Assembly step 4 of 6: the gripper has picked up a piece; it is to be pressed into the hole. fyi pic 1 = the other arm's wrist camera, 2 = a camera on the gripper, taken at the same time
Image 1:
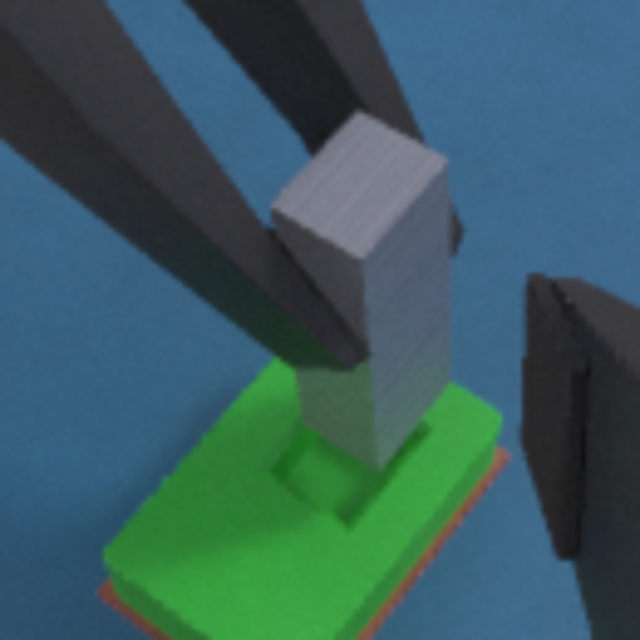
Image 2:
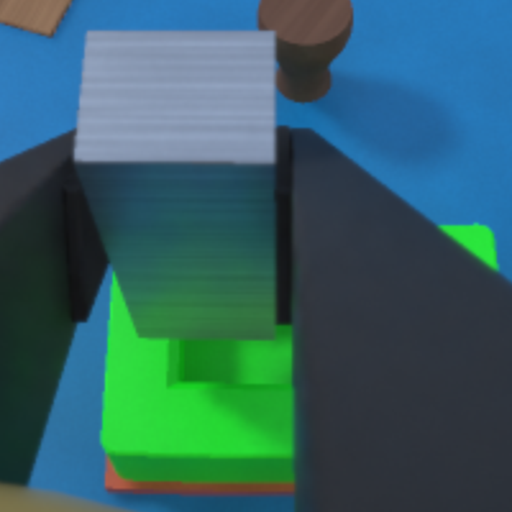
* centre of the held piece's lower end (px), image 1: [376, 404]
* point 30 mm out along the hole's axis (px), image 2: [241, 258]
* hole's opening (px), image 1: [344, 448]
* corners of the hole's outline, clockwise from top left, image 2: [181, 282], [313, 282], [314, 380], [176, 379]
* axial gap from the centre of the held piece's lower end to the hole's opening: 12 mm
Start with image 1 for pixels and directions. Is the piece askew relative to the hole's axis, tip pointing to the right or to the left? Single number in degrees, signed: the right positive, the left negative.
3.9
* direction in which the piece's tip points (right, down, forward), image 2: [-0.01, 0.50, 0.86]
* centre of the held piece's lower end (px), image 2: [207, 290]
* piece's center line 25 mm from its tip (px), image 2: [198, 235]
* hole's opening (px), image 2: [246, 330]
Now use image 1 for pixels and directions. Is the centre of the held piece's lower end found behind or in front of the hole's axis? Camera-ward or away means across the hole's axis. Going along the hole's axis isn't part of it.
behind
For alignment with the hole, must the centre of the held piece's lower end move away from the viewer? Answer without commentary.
no
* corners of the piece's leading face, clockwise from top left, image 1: [374, 339], [449, 384], [378, 472], [302, 424]
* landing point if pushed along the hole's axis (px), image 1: [375, 432]
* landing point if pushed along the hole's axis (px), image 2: [211, 316]
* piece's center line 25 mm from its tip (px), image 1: [371, 333]
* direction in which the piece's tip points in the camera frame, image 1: [0.06, 0.60, 0.80]
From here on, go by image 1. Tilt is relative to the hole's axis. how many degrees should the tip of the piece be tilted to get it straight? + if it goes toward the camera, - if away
-2.4°
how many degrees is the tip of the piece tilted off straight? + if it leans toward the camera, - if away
+2.4°
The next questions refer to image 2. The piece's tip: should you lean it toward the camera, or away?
toward
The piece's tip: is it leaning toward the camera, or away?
away
